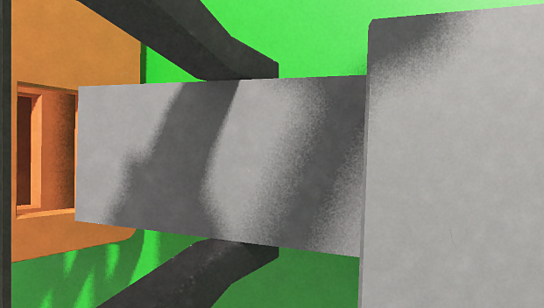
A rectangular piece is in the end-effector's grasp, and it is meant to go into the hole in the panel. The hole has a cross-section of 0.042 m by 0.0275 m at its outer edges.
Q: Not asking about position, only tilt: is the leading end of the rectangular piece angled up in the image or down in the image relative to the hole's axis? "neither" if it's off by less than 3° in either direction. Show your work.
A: Leading end at [107, 154]
50 mm back along its center line: [243, 159]
If it were straight, that would be at [243, 155]
The difference has a component of 4.5 px down in the image
At about 3.6 px/mm, that's 4.5 / 3.6 = 1.2 mm
Its tail end leans asin(1.2 / 50) = 1° that way, so its leading end points up in the image
Answer: neither

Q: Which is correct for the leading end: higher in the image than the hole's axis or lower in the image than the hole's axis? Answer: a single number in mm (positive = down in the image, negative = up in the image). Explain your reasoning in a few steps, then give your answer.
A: Leading end at [107, 154], hole at [53, 150]
Gap along the axis ≈ 23.5 mm
Pushed straight in, it lands at [56, 153]
Its miss has a component of 2.7 px down in the image
Scale that way ≈ 2.91 px/mm
Offset = 2.7 / 2.91 = 0.9 mm
Answer: 0.9

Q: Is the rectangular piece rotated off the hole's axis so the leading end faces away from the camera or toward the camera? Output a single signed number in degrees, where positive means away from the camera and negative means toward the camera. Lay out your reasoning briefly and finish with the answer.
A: If it were straight, the rectangular piece would be seen about 47° from end-on
It's seen about 47° from end-on
Its tail end leans 47 - 47 = 0°
Answer: 0

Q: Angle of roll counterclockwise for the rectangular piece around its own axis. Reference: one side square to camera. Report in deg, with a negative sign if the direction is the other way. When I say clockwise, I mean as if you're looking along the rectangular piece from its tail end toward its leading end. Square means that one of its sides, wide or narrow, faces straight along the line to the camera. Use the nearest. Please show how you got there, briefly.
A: Across its leading end, its midline runs from [105, 216] to [109, 91]
Square to the camera, that would run from [104, 216] to [110, 91]
So it's rolled about 1° counterclockwise
Answer: 1

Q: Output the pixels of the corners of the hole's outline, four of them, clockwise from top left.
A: [19, 84], [84, 94], [83, 208], [18, 215]

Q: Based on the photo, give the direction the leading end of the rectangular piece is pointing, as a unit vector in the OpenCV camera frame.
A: [-0.88, -0.04, 0.47]
